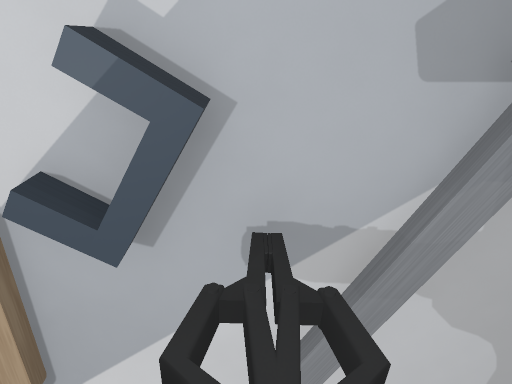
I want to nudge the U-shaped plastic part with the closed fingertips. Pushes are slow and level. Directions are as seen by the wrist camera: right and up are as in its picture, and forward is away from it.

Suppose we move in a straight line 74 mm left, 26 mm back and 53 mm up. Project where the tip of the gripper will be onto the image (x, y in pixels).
[96, 128]

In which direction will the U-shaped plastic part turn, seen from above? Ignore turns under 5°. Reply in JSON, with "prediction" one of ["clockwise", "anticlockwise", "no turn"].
{"prediction": "anticlockwise"}

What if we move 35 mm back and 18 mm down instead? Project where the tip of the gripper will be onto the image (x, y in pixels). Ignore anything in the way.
[269, 300]
